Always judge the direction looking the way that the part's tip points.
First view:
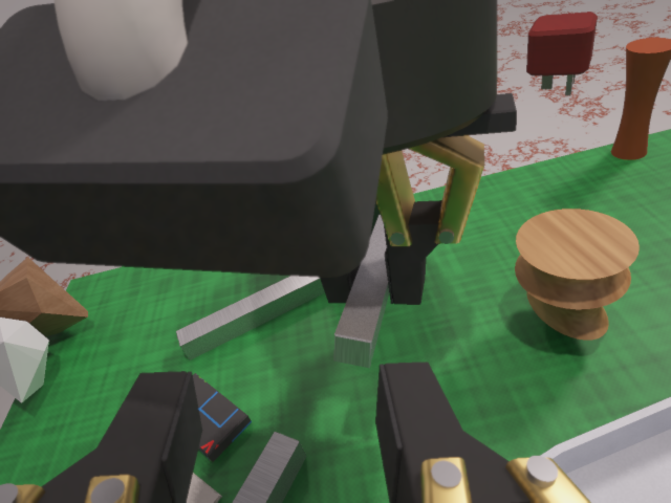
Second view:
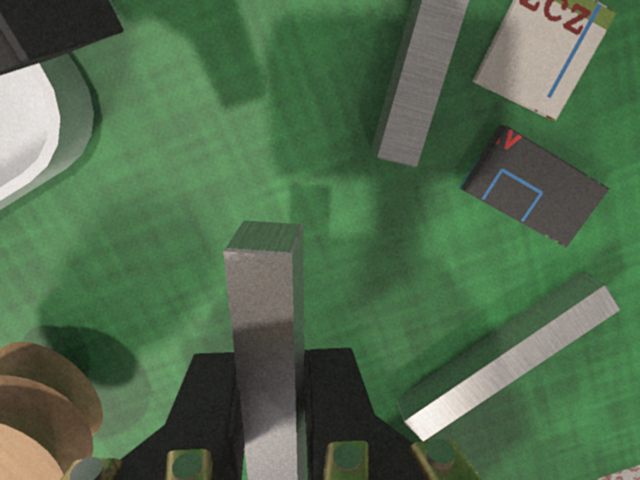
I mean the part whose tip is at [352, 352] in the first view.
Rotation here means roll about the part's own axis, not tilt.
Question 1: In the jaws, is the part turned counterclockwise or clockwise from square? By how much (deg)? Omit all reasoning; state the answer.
counterclockwise, 11°
